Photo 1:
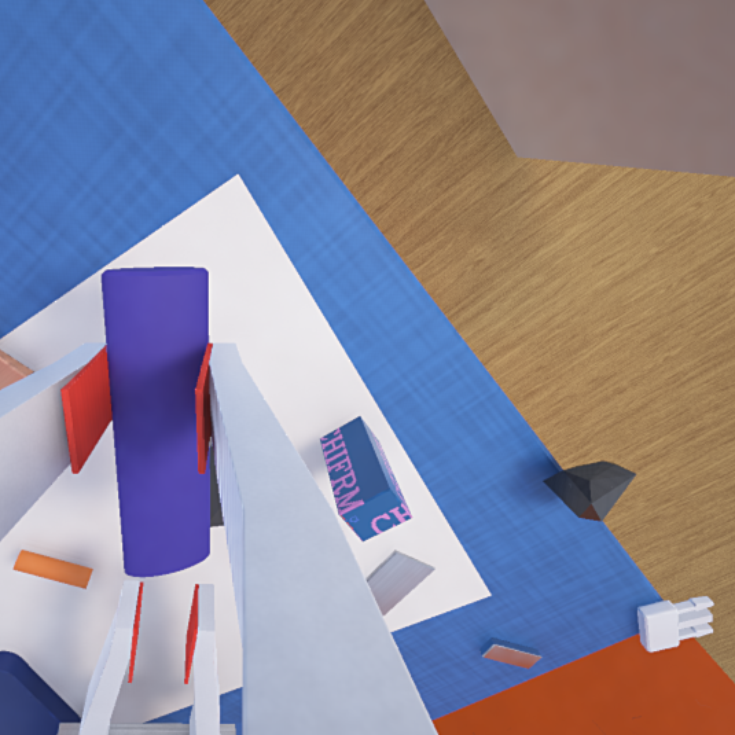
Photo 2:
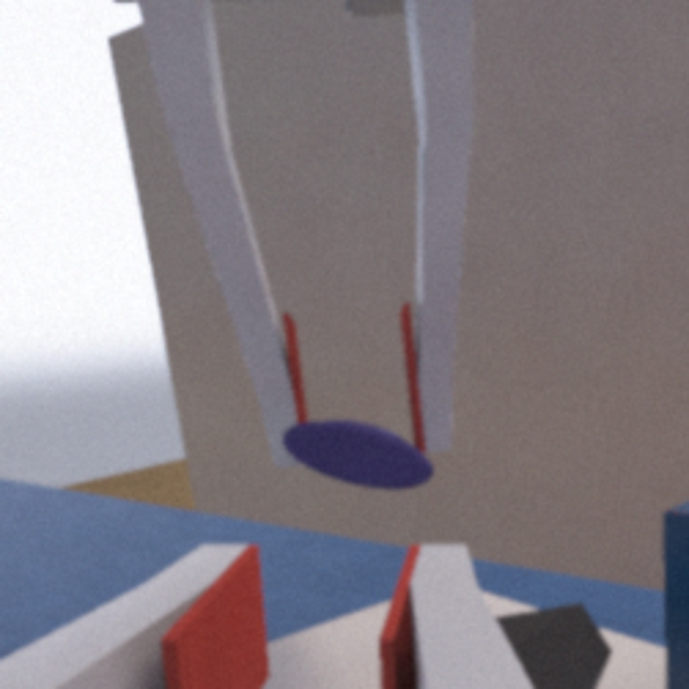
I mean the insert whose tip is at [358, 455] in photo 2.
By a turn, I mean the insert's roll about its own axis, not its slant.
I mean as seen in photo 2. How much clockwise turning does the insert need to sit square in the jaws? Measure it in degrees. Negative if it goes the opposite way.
-20
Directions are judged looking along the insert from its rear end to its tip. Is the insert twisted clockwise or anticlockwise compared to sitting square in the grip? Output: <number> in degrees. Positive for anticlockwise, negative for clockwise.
+20
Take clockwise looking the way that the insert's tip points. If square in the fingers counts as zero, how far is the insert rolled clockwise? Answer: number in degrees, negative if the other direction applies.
-20
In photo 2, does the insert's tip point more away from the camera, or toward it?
Toward
